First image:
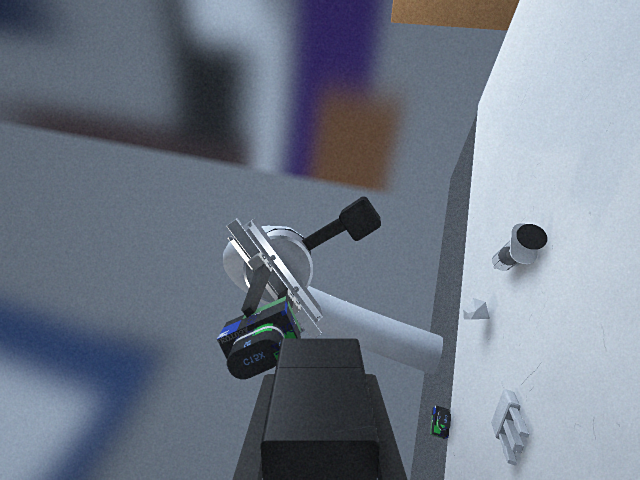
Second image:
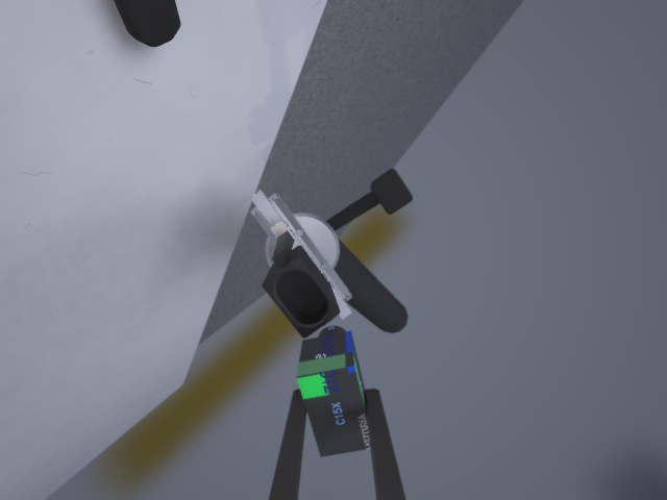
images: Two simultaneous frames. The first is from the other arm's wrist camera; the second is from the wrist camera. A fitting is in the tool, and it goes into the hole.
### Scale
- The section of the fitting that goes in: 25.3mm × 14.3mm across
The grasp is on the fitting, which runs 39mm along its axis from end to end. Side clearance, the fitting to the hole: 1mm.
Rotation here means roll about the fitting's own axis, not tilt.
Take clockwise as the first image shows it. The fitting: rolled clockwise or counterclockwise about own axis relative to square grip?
clockwise
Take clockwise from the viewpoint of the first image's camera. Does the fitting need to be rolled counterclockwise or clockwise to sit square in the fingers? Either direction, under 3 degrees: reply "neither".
counterclockwise
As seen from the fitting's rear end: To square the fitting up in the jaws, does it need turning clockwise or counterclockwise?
clockwise
